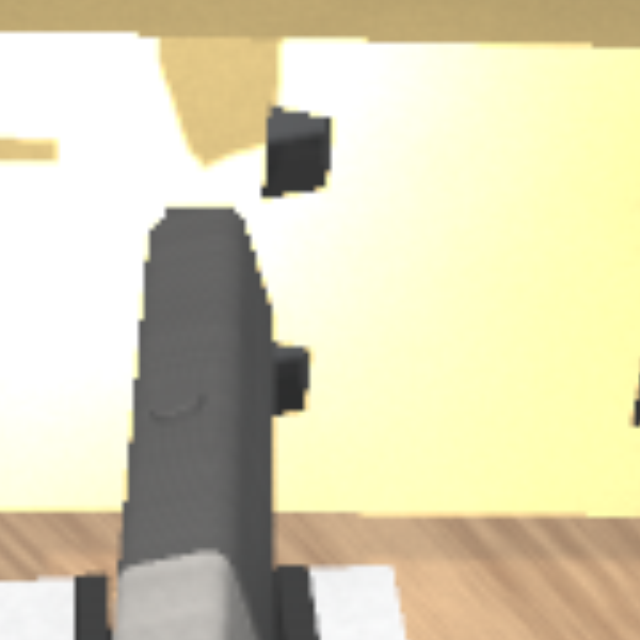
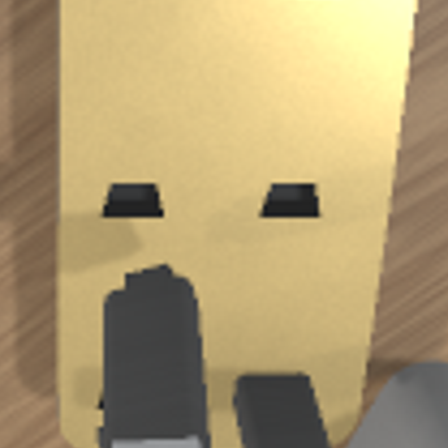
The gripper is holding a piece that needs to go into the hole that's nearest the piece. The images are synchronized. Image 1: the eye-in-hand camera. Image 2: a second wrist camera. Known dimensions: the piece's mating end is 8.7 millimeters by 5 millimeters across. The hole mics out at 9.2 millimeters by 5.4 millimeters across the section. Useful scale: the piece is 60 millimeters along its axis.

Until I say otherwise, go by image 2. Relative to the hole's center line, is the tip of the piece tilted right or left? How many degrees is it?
Right, 3°
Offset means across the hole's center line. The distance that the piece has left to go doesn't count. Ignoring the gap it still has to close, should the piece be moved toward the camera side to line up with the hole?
Yes
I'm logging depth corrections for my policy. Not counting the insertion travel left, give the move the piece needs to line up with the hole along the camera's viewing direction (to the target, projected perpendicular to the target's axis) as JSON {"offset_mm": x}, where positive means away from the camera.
{"offset_mm": -7.7}
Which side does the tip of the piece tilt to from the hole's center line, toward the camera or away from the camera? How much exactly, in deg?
Toward, 4°
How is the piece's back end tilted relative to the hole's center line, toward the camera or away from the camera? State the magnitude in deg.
Away, 4°
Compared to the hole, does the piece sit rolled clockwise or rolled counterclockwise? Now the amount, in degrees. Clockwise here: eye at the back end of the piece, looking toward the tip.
Counterclockwise, 19°
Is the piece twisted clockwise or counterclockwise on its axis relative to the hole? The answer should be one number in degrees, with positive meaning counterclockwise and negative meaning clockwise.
19
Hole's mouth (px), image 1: (298, 153)
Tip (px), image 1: (212, 243)
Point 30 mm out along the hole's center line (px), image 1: (333, 375)
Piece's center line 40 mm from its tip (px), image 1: (199, 564)
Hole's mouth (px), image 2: (133, 200)
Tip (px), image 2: (150, 281)
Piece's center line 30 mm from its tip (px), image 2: (156, 424)
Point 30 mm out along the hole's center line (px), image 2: (148, 312)
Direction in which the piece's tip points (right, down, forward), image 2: [-0.02, -0.58, 0.81]
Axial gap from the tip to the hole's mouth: 10.3 mm
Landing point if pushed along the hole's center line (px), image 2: (145, 245)
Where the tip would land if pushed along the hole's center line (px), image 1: (205, 173)
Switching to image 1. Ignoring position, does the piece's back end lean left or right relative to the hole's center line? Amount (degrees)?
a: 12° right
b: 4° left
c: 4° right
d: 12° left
b
